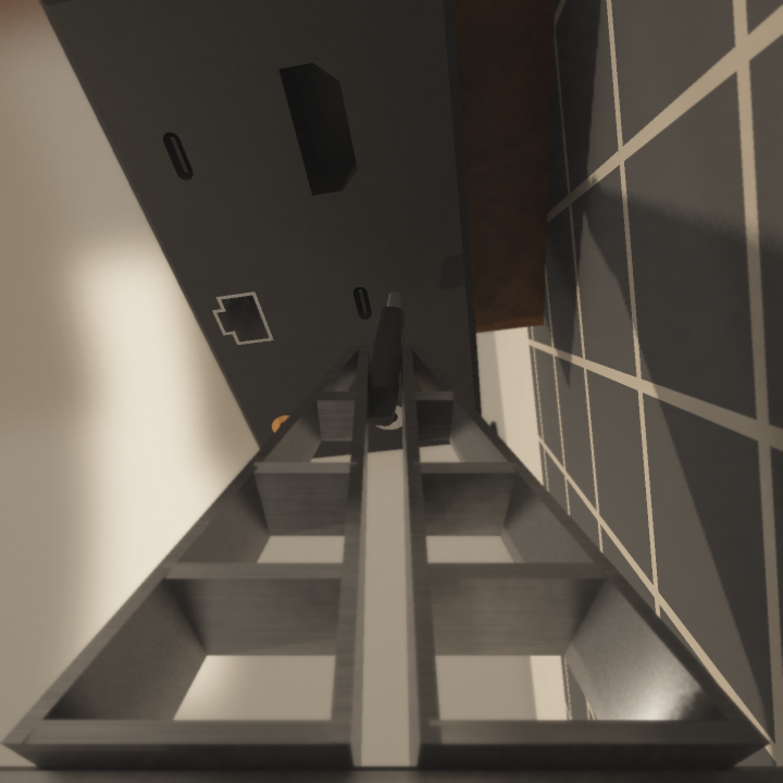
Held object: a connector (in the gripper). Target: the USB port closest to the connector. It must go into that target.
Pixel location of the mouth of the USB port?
[362, 303]
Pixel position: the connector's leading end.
[394, 306]
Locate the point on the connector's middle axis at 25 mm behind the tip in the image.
[382, 393]
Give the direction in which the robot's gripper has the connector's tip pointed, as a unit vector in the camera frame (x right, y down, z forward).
[0.10, -0.70, 0.70]
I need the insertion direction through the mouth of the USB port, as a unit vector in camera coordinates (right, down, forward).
[0.00, -0.69, 0.72]
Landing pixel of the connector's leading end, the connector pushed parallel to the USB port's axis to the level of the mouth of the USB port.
[394, 289]
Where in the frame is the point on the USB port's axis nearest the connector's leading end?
[361, 321]
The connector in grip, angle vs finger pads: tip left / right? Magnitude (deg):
Right, 6 degrees
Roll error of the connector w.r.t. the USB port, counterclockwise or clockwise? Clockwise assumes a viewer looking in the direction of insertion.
Clockwise
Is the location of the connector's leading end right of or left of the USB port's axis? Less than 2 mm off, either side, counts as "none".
Right
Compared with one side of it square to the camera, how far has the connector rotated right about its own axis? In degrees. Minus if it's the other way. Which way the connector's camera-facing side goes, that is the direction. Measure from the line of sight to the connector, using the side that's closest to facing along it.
-6
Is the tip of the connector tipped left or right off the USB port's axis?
Right
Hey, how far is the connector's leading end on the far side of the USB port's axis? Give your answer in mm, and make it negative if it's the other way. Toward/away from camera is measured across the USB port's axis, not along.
-4
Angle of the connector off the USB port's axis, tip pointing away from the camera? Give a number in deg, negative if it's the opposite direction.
-1
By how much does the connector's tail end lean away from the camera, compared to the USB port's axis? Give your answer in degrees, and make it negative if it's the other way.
+1
